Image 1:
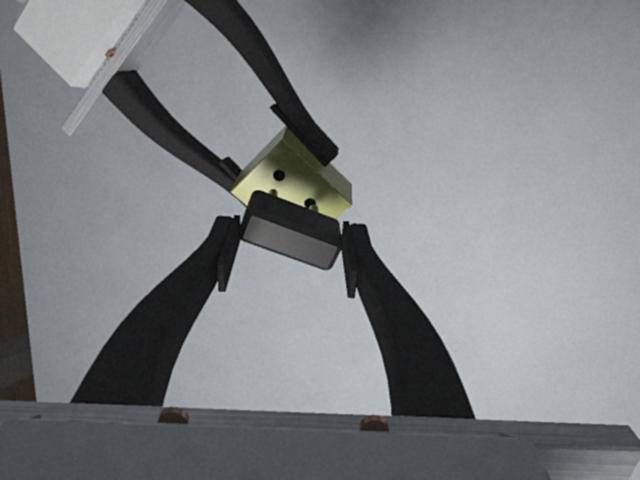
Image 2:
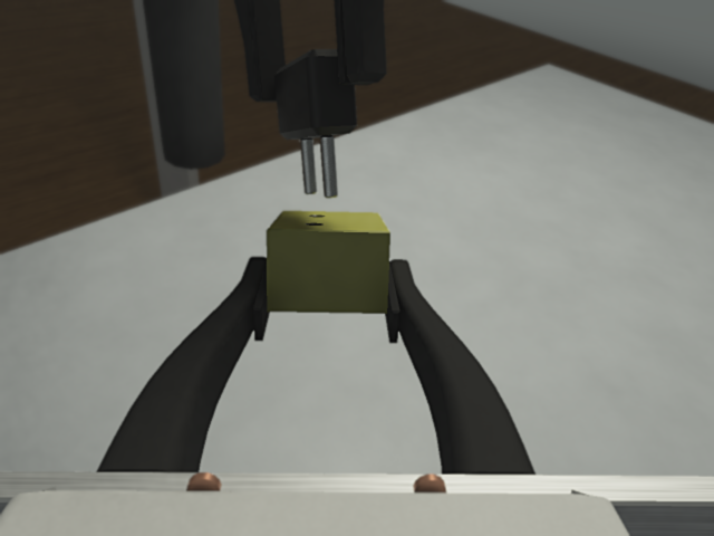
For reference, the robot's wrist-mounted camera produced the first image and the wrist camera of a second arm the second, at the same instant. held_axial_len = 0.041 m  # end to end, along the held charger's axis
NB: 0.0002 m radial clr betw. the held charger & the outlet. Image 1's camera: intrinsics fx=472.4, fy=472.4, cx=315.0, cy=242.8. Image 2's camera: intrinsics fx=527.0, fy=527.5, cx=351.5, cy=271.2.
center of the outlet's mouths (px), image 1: (294, 189)
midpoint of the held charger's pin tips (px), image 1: (293, 201)
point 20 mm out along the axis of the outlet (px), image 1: (290, 209)
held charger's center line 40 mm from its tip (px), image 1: (290, 242)
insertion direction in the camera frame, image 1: [0.05, -0.50, 0.86]
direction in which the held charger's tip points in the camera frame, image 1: [-0.01, -0.45, 0.89]
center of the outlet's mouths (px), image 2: (315, 219)
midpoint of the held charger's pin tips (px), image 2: (320, 195)
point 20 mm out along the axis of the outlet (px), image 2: (316, 155)
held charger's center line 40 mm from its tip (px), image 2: (310, 61)
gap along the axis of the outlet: 8 mm
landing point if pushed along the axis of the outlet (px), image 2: (320, 219)
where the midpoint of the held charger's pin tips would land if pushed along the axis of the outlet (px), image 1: (295, 194)
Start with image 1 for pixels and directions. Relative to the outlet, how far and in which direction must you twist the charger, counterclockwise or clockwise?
Twist it 21.6° clockwise.
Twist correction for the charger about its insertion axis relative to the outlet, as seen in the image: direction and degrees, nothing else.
clockwise 21.6°
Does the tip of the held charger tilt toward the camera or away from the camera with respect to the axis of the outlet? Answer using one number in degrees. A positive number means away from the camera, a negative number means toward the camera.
+4.3
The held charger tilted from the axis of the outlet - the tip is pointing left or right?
left
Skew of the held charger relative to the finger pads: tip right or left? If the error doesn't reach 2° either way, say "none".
none
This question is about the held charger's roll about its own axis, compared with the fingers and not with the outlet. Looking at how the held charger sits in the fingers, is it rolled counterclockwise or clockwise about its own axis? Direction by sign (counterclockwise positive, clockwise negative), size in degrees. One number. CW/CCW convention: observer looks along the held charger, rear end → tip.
-18.9
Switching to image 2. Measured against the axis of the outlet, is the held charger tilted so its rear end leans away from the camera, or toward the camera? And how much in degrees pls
away, 0.5°
